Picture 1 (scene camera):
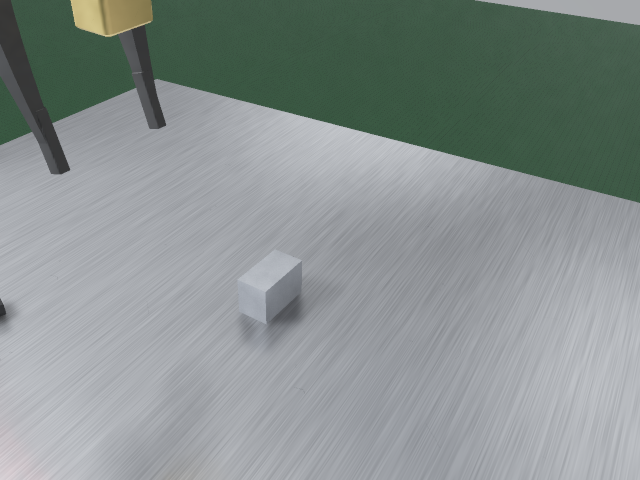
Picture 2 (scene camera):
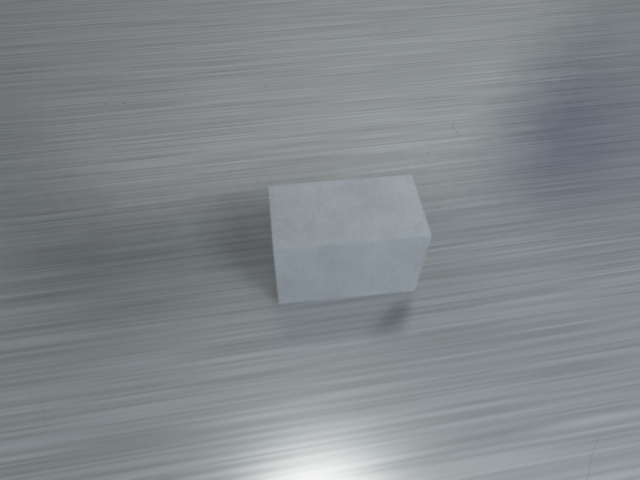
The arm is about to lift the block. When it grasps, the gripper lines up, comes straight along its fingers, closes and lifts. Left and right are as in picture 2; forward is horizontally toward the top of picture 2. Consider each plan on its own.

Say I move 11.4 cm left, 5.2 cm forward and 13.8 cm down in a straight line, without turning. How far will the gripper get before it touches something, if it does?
About 18.0 cm

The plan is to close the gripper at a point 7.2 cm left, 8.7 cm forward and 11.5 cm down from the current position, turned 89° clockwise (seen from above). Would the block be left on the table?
No

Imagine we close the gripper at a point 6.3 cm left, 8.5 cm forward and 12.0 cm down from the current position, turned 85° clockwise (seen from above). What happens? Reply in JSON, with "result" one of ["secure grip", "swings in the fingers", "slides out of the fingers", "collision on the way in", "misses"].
{"result": "secure grip"}
